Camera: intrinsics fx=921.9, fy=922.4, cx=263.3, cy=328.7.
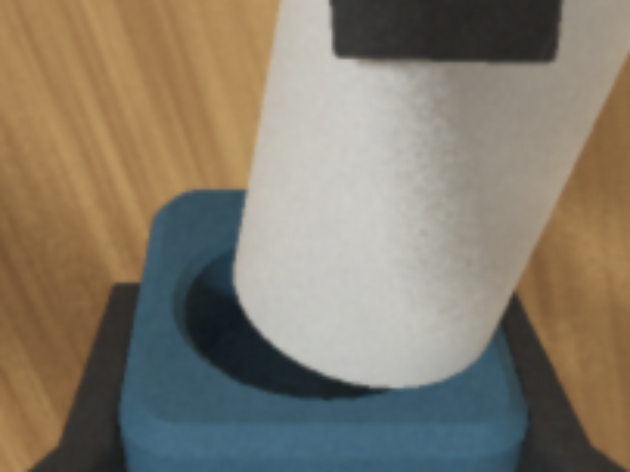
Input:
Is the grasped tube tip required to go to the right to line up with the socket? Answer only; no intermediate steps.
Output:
No
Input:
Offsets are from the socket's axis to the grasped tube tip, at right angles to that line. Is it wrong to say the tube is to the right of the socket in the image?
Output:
No
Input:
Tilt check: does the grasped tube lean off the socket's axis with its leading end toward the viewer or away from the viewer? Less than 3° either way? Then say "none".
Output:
Away
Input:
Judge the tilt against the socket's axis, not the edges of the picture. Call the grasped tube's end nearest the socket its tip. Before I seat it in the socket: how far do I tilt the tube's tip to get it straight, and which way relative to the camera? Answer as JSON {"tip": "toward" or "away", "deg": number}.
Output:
{"tip": "toward", "deg": 6}
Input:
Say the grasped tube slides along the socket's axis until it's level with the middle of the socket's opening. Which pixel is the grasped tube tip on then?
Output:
(363, 305)
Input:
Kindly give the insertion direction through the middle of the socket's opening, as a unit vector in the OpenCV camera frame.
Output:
[0.00, 0.77, 0.64]
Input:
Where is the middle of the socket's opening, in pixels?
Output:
(319, 297)
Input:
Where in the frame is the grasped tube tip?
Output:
(365, 285)
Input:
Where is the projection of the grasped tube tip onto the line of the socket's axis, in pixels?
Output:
(320, 276)
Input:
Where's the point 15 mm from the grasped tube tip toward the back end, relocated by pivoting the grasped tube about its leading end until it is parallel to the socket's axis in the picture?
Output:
(375, 171)
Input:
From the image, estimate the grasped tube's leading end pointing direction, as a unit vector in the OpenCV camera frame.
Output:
[-0.15, 0.68, 0.71]
